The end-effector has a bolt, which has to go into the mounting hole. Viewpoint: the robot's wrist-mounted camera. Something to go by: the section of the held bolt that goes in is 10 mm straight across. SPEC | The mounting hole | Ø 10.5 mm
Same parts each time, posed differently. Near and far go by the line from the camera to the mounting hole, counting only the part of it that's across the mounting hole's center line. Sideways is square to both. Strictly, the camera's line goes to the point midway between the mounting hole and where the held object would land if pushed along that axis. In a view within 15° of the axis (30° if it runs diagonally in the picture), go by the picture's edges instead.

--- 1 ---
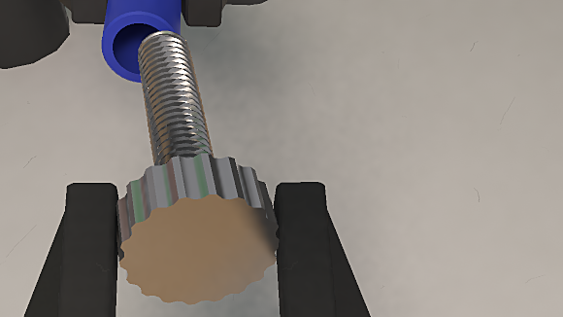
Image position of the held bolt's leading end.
(163, 52)

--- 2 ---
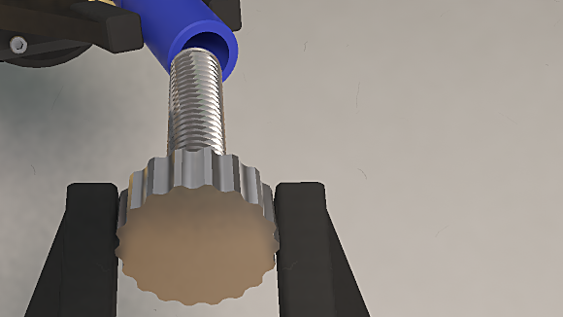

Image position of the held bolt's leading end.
(195, 69)

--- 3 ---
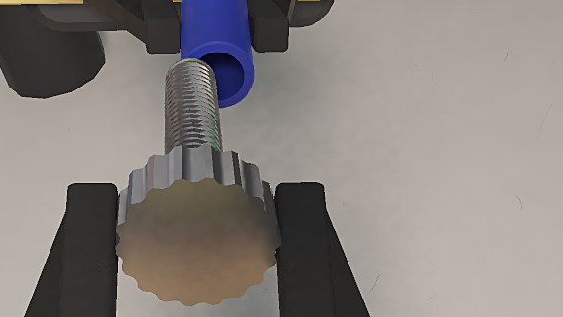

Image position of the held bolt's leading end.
(190, 80)

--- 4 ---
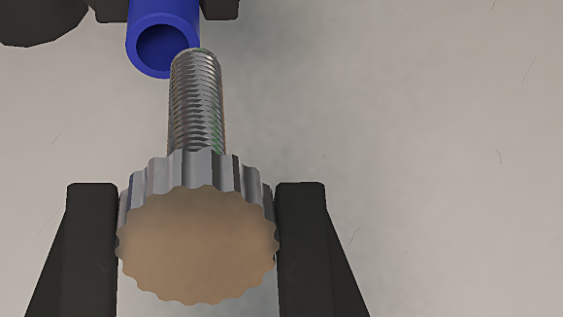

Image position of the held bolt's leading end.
(195, 69)

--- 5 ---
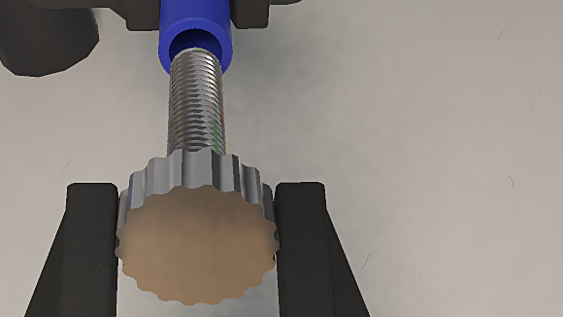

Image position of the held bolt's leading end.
(195, 69)

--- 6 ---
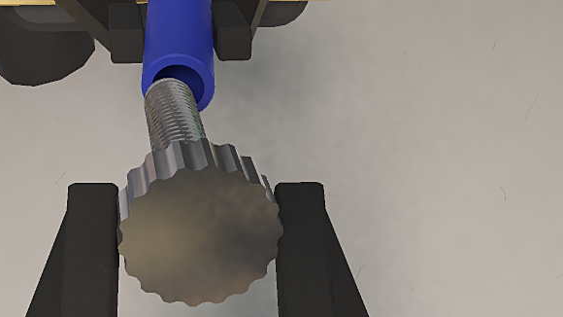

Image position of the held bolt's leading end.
(168, 101)

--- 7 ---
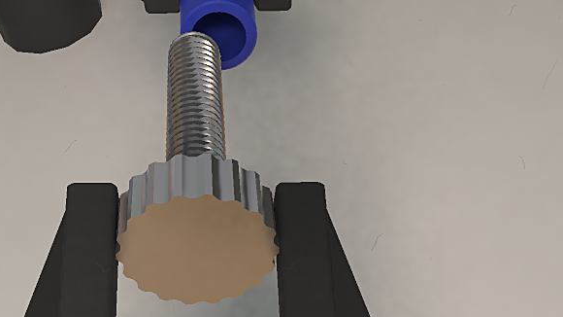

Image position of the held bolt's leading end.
(194, 53)

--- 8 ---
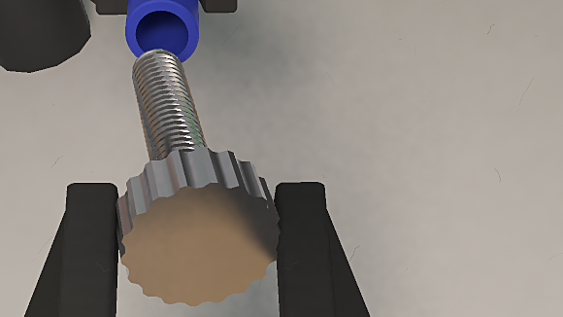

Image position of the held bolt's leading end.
(157, 71)
